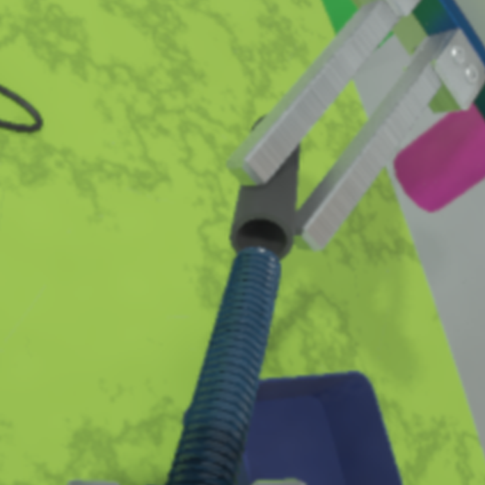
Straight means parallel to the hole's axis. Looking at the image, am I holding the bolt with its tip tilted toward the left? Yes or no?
No

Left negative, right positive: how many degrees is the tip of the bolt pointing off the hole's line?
4°
